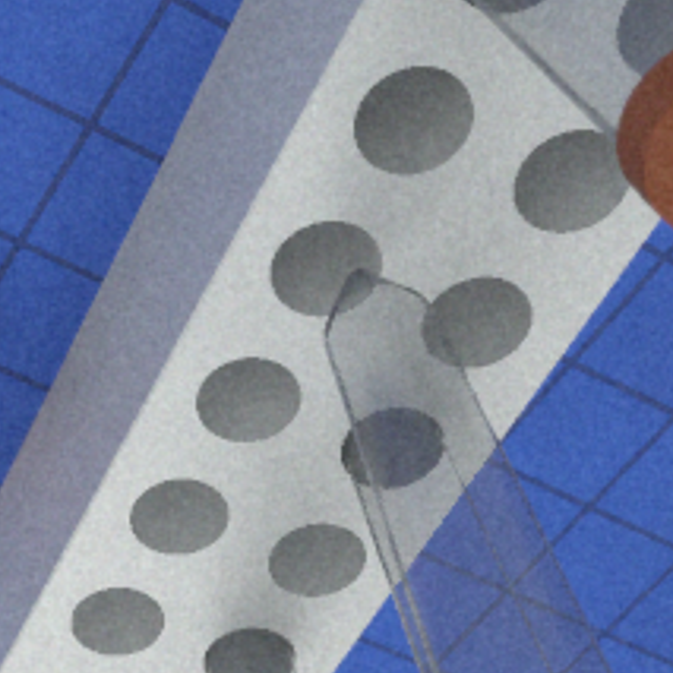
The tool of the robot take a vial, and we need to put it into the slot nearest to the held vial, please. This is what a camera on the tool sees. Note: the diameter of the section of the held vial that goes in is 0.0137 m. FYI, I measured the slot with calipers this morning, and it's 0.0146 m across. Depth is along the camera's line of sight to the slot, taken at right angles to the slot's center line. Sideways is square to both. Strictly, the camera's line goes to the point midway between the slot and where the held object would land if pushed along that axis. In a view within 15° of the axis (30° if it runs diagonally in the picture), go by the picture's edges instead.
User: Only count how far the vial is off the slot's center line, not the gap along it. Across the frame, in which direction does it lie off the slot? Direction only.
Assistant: right
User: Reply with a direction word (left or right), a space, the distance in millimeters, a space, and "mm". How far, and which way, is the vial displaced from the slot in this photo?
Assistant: right 3.3 mm
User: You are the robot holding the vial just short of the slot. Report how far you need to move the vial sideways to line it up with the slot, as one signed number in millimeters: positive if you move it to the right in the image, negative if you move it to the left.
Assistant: -3.3 mm
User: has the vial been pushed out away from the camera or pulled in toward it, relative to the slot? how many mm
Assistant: pushed out away from the camera, 2.1 mm
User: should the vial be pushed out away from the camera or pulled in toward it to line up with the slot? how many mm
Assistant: pulled in toward the camera, 2.1 mm
